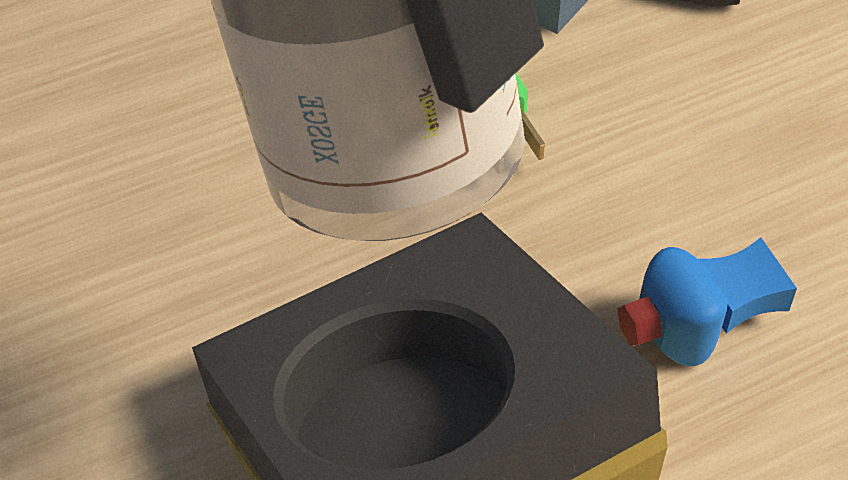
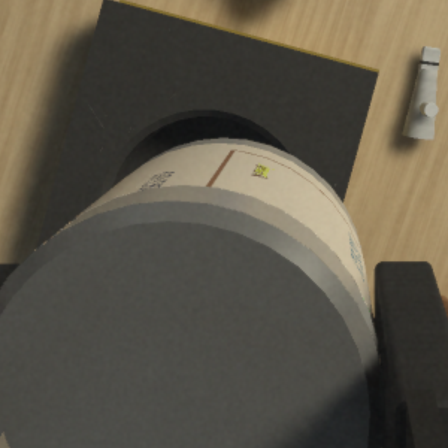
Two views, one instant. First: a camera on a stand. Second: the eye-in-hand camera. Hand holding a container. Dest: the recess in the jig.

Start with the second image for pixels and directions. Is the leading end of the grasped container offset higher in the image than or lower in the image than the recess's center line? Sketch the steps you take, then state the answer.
Leading end at (226, 272), recess at (204, 215)
Gap along the axis ≈ 66.7 mm
Pushed straight in, it lands at (259, 209)
Its miss has a component of 5.4 px toward the top of the picture
Scale that way ≈ 3.74 px/mm
Offset = 5.4 / 3.74 = 1.4 mm
So: Higher
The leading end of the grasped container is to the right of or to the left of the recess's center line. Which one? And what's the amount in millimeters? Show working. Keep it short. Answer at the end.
Leading end at (226, 272), recess at (204, 215)
Gap along the axis ≈ 66.7 mm
Pushed straight in, it lands at (259, 209)
Its miss has a component of 55.5 px to the right
Scale that way ≈ 3.74 px/mm
Offset = 55.5 / 3.74 = 14.8 mm
So: Right, 14.8 mm
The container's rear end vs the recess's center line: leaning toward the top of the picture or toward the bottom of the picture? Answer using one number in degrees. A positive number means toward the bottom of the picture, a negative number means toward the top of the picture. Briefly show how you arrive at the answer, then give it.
Leading end at (226, 272)
50 mm back along its center line: (181, 392)
If it were straight, that would be at (173, 372)
The difference has a component of 20.3 px toward the bottom of the picture
At about 7.86 px/mm, that's 20.3 / 7.86 = 2.6 mm
Its rear end leans asin(2.6 / 50) = 3° that way, so its leading end points toward the top of the picture
So: 3
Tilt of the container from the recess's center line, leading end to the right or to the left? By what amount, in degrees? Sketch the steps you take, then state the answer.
Leading end at (226, 272)
50 mm back along its center line: (181, 392)
If it were straight, that would be at (173, 372)
The difference has a component of 7.0 px to the right
At about 7.88 px/mm, that's 7.0 / 7.88 = 0.9 mm
Its rear end leans asin(0.9 / 50) = 1° that way, so its leading end points to the left
So: Left, 1°
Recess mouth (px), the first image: (393, 378)
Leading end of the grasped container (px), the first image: (396, 161)
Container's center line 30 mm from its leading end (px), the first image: (367, 33)
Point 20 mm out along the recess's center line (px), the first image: (379, 313)
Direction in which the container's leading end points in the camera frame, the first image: [0.17, 0.75, 0.64]
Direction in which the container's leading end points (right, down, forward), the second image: [-0.01, -0.07, 1.00]
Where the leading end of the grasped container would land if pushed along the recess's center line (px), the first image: (443, 402)
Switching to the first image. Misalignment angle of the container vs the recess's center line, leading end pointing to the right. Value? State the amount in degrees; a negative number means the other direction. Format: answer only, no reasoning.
2
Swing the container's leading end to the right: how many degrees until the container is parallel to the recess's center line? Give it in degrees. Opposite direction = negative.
-2
